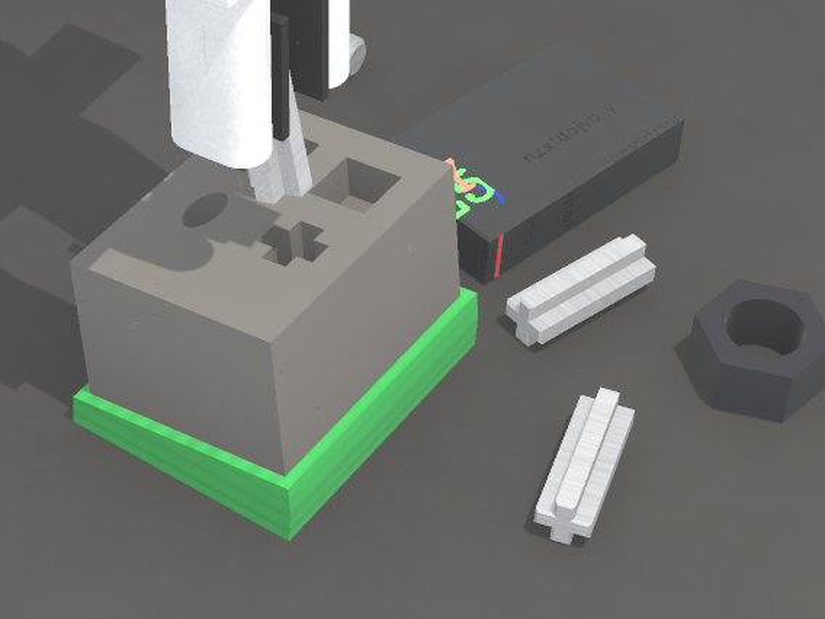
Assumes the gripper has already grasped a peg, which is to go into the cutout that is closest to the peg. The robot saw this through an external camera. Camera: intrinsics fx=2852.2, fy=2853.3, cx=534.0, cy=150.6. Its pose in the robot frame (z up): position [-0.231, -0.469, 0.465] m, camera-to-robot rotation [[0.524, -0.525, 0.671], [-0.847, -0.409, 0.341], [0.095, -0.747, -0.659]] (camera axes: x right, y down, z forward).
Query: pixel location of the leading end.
(282, 188)
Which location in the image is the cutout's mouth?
(292, 243)
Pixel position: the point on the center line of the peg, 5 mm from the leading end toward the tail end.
(277, 166)
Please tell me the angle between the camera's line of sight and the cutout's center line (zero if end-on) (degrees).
51°
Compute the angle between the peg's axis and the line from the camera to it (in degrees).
56°
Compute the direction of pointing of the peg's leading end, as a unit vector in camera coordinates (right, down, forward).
[0.12, 0.82, 0.56]
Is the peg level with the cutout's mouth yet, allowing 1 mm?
no
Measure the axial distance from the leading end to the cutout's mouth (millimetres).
13 mm
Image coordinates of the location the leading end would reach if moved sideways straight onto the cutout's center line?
(287, 190)
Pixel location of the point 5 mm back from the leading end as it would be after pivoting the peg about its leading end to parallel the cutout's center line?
(280, 167)
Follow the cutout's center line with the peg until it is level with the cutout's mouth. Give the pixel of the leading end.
(287, 241)
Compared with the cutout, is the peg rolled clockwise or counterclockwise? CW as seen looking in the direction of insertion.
counterclockwise
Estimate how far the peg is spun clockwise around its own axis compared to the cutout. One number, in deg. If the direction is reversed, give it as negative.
-3
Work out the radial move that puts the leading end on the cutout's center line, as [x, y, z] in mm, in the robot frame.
[0.0, -1.2, 0.2]
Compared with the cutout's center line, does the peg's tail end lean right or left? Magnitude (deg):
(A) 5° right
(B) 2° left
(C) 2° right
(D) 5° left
D
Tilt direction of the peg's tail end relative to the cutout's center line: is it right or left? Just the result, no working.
left
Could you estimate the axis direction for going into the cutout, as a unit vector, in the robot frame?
[0.00, -0.14, -0.99]
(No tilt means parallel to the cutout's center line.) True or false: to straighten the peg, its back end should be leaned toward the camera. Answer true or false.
true
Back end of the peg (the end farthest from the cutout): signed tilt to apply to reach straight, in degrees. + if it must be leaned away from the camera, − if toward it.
-4°
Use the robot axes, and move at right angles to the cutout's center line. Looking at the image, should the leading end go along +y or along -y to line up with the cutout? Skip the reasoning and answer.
-y
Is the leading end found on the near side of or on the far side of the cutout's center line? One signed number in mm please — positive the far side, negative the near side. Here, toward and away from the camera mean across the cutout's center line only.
1
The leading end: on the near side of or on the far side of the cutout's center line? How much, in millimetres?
far side, 1 mm
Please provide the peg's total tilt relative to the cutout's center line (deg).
6°
